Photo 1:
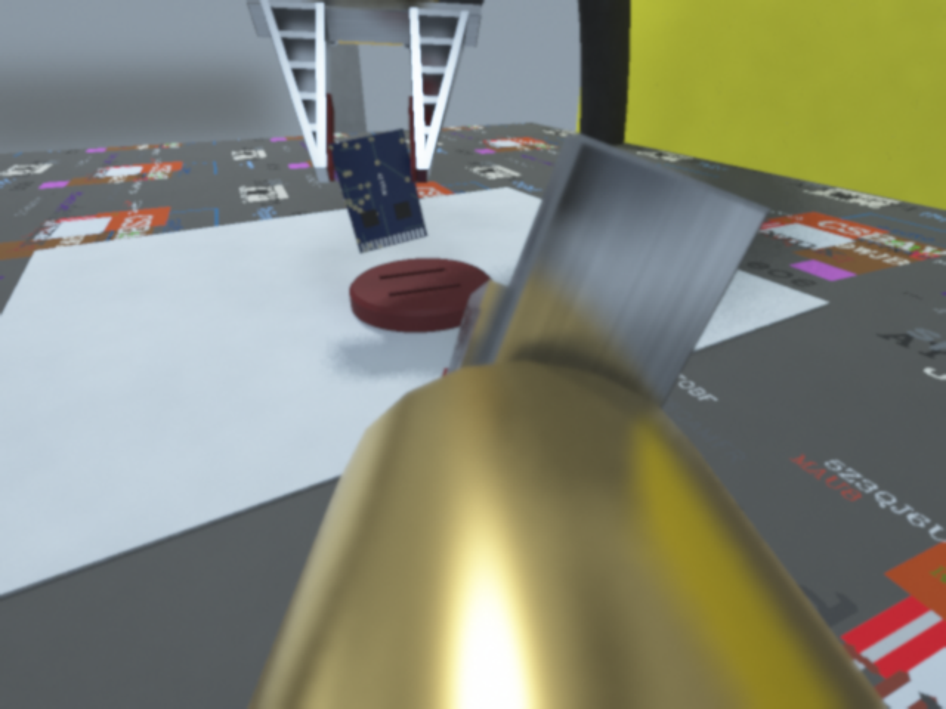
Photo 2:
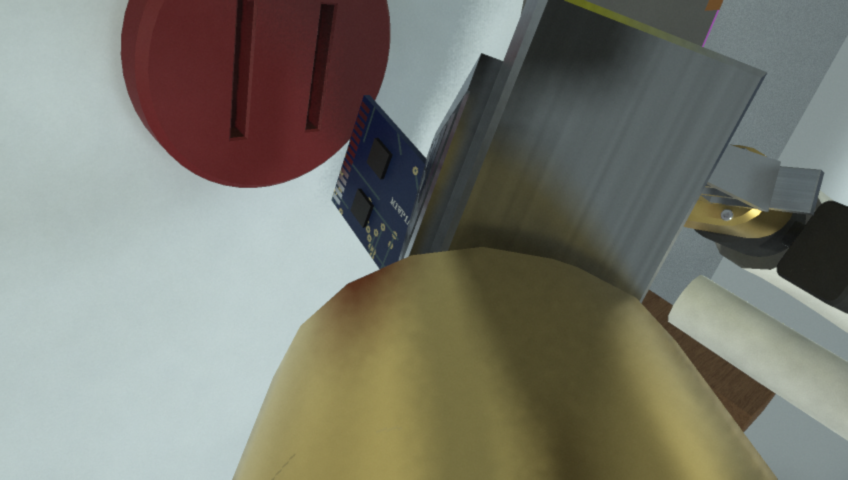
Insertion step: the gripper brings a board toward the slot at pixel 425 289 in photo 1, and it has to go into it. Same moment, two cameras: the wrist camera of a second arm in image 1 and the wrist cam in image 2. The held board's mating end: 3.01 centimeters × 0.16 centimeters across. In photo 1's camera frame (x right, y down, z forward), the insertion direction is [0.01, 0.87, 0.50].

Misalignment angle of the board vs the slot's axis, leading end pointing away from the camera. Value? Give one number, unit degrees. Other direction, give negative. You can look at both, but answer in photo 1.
-5
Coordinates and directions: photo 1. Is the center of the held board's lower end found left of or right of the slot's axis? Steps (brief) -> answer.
Leading end at [394, 244], slot at [425, 289]
Gap along the axis ≈ 20.9 mm
Pushed straight in, it lands at [397, 289]
Its miss has a component of 27.1 px left
Scale that way ≈ 2.24 px/mm
Offset = 27.1 / 2.24 = 12.1 mm
=> left
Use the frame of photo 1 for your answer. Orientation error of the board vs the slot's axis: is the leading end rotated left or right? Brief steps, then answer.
Leading end at [394, 244]
30 mm back along its center line: [375, 172]
If it were straight, that would be at [388, 171]
The difference has a component of 13.0 px left
At about 2.52 px/mm, that's 13.0 / 2.52 = 5.2 mm
Its tail end leans asin(5.2 / 30) = 10° that way, so its leading end points right
=> right
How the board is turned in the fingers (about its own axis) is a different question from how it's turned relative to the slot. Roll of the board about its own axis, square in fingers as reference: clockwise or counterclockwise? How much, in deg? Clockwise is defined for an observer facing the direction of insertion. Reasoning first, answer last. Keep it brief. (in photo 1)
Across its leading end, its midline runs from [359, 253] to [427, 235]
Square in the fingers, that would run from [359, 252] to [428, 237]
So it's rolled about 9° counterclockwise
=> 9° counterclockwise
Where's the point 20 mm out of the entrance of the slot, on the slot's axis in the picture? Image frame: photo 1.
[422, 246]
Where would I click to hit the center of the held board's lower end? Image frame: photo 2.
[349, 150]
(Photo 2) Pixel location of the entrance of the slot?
[320, 70]
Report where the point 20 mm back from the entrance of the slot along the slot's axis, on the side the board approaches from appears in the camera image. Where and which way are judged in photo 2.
[367, 101]
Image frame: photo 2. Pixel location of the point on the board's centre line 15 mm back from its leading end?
[379, 188]
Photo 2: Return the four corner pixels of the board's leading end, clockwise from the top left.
[363, 94], [369, 94], [336, 199], [330, 199]
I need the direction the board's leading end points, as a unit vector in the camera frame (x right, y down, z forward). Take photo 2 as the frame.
[-0.52, -0.66, 0.55]
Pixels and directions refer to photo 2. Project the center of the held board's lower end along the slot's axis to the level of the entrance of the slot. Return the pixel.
[302, 115]
